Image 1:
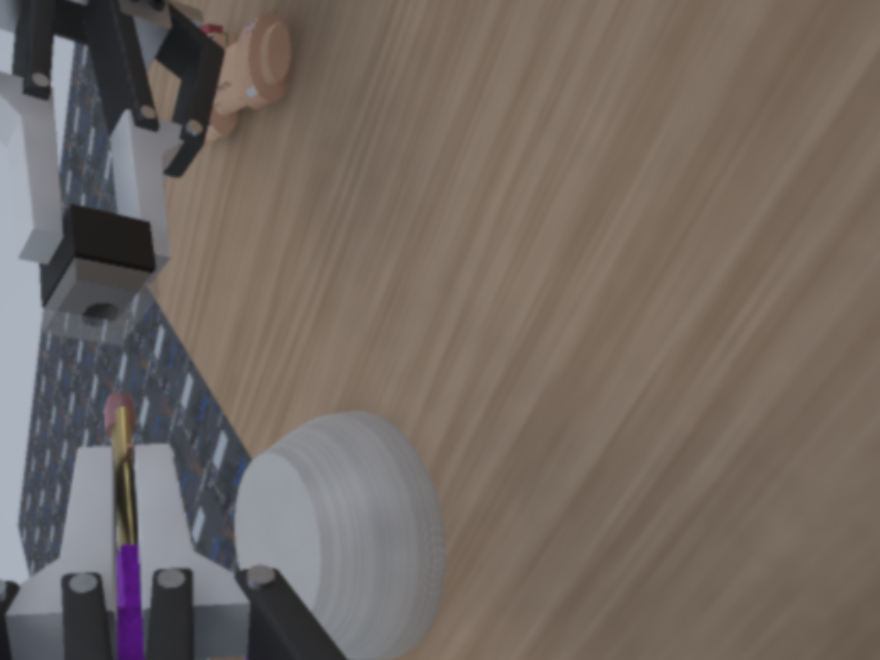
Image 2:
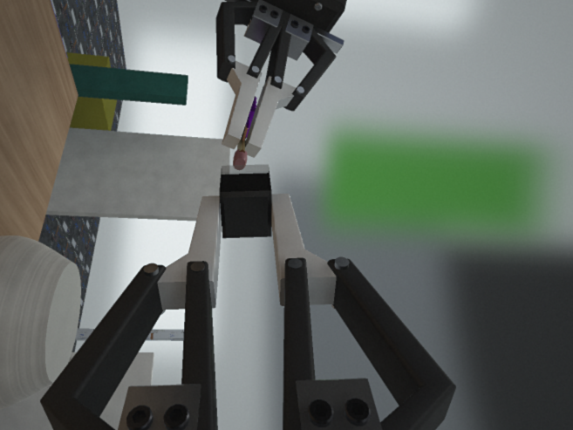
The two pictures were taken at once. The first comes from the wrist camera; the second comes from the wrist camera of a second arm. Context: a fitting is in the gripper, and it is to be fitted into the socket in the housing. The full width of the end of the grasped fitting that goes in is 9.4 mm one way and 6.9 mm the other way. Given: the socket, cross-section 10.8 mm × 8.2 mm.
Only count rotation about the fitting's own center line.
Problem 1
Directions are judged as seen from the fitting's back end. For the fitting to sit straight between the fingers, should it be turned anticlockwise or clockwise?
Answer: anticlockwise
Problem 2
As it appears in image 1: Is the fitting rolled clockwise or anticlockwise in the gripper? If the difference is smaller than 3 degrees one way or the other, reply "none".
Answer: clockwise
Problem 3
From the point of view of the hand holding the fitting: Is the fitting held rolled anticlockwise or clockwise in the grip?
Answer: clockwise
